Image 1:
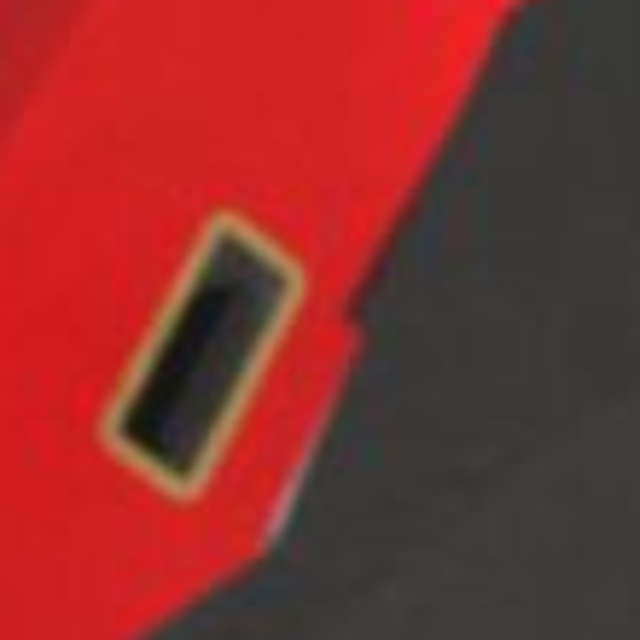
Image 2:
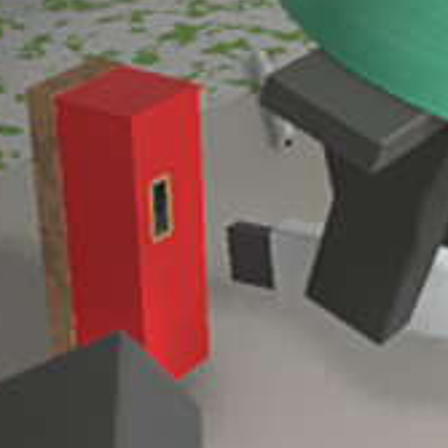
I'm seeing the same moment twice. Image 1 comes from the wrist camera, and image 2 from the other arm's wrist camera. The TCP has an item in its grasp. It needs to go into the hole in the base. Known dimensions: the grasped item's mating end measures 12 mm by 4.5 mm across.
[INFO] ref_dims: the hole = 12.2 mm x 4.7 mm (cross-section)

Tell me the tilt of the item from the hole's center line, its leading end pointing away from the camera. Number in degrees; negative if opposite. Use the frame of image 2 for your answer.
2.8
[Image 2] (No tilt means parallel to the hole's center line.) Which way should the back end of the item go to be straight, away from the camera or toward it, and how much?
Away from the camera, 2.8 degrees.
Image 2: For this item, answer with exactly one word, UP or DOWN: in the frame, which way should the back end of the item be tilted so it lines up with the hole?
DOWN
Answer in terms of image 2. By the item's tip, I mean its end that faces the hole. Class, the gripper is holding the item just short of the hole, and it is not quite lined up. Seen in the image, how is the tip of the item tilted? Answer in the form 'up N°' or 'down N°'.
down 4.7°
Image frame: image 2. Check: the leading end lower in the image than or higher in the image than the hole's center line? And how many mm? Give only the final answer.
lower, 4 mm
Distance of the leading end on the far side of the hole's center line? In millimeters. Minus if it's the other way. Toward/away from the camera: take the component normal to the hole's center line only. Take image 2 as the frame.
3
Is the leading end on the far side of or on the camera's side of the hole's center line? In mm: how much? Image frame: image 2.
far side, 3 mm
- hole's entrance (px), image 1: (204, 355)
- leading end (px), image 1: (435, 233)
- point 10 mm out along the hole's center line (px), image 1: (300, 339)
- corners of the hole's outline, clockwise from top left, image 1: (224, 227), (292, 280), (186, 484), (114, 432)
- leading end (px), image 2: (234, 250)
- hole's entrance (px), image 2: (160, 208)
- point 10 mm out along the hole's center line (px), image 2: (198, 220)
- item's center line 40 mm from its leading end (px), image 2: (403, 286)
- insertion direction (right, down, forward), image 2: [-0.81, -0.28, 0.52]
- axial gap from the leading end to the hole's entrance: 19 mm
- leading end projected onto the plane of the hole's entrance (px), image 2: (162, 228)
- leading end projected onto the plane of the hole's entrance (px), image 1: (240, 273)
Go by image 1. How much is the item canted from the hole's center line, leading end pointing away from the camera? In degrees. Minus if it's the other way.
3.9
